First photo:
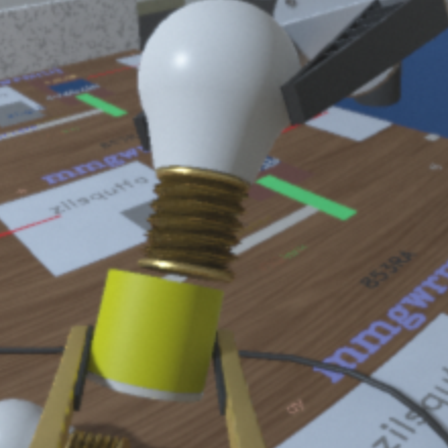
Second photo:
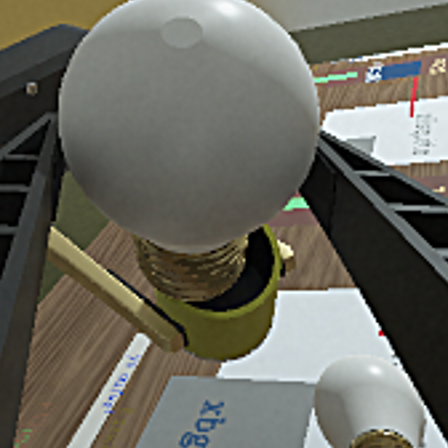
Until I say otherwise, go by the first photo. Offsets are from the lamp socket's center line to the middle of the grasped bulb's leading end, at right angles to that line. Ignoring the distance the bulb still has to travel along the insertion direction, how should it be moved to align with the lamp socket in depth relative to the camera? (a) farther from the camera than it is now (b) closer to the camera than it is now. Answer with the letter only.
a
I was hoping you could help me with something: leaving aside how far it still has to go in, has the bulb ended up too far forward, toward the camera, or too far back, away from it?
forward
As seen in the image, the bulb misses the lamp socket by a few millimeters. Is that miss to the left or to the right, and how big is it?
To the right, 4.4 mm
